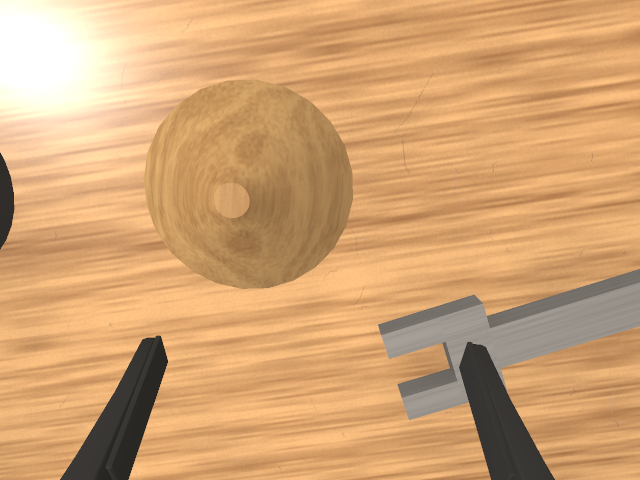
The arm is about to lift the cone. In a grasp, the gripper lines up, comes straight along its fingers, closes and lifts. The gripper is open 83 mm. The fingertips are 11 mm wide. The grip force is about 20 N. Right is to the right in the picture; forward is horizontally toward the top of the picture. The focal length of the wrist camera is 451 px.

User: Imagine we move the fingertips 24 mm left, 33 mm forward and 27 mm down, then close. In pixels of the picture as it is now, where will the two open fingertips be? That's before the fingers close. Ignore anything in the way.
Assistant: [109, 217] and [367, 222]

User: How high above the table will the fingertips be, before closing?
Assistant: 15 mm

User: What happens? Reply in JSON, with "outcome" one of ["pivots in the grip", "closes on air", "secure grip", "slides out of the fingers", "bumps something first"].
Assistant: {"outcome": "slides out of the fingers"}
